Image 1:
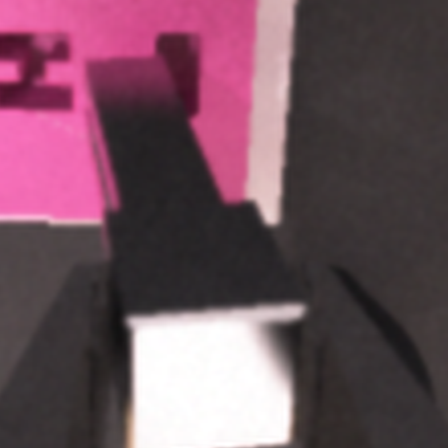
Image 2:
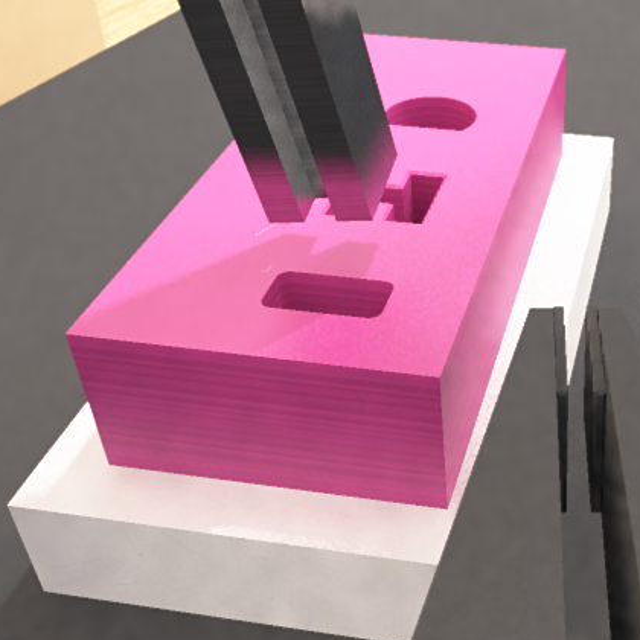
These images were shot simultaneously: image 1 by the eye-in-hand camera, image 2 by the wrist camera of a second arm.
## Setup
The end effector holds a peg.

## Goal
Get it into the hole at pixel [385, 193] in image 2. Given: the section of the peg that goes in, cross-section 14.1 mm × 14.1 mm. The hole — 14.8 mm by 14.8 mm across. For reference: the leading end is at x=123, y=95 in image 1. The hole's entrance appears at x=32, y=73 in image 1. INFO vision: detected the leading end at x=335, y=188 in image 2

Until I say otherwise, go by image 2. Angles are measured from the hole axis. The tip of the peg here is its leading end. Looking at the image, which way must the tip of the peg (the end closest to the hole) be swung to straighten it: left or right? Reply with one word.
left
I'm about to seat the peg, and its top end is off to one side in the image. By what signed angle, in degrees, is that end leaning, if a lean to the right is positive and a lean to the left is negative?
-10°
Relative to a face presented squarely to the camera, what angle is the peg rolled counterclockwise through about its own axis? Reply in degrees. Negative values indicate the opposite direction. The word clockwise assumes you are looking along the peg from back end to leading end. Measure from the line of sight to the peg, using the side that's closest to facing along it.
-27
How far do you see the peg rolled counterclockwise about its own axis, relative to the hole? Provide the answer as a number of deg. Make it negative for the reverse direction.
1
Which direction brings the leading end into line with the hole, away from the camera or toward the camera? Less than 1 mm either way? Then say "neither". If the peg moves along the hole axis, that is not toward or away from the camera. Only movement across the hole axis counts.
Away
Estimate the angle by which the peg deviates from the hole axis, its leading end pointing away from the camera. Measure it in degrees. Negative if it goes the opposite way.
6
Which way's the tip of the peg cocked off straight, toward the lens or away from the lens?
Away
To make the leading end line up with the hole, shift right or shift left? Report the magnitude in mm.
Right, 7.0 mm
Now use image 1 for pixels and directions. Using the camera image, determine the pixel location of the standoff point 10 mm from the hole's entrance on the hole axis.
x=26, y=86
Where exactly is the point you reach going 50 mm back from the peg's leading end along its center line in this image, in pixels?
x=166, y=233
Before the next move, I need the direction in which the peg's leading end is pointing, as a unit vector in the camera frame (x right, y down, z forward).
[-0.16, -0.56, 0.81]
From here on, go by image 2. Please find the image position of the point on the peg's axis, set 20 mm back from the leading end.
x=288, y=53
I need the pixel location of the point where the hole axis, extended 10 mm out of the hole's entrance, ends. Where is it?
x=380, y=132
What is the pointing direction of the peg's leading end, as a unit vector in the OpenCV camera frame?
[0.14, 0.68, 0.71]
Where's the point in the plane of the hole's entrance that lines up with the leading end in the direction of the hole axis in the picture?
x=342, y=253
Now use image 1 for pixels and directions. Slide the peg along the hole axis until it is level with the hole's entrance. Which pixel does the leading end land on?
x=125, y=81
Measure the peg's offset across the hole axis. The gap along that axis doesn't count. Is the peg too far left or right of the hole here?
right
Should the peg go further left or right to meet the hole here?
left
